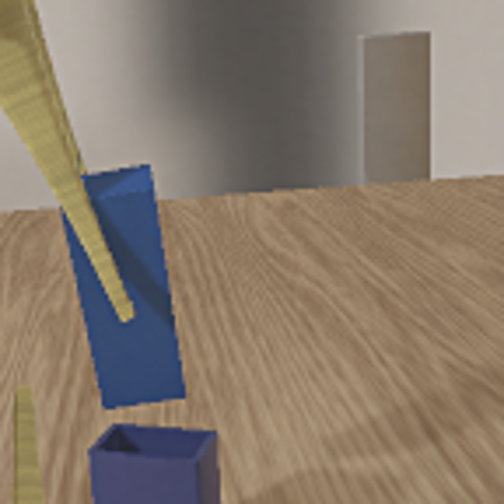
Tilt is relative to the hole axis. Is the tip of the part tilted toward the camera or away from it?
away
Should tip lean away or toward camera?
toward
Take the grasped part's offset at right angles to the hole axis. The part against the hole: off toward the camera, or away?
away
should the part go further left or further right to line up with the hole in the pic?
further right
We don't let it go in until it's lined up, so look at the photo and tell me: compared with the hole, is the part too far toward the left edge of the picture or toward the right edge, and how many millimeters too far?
Toward the left edge, 2.1 mm
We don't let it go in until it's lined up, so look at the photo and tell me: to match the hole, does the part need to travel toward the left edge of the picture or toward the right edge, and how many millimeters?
Toward the right edge, 2.1 mm
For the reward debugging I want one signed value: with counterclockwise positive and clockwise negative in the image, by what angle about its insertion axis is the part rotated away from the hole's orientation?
21°
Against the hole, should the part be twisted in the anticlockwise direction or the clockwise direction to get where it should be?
clockwise
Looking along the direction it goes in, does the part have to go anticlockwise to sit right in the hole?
No
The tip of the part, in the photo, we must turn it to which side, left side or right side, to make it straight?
left
